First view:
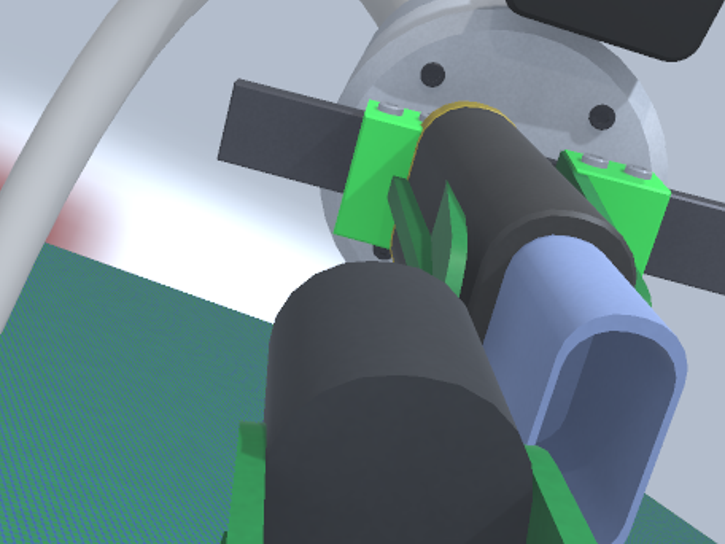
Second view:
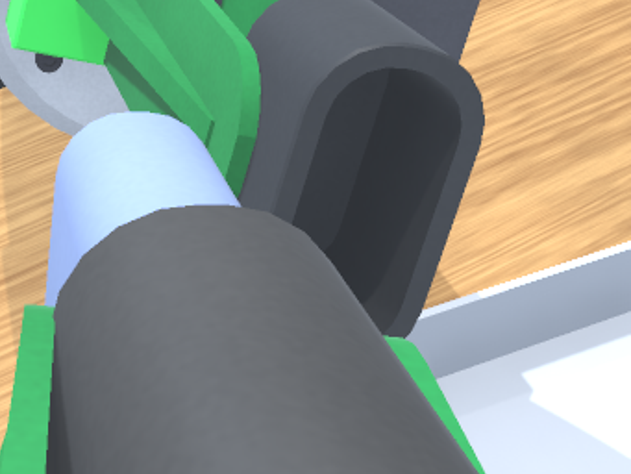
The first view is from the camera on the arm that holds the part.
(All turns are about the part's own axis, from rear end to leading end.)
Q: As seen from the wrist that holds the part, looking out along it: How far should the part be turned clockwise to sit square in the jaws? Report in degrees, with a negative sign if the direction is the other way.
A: +1
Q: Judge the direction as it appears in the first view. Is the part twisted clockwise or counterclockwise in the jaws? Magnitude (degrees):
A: 1 degree counterclockwise
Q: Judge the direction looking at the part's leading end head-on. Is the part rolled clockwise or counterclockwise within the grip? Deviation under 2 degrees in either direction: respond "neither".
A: neither
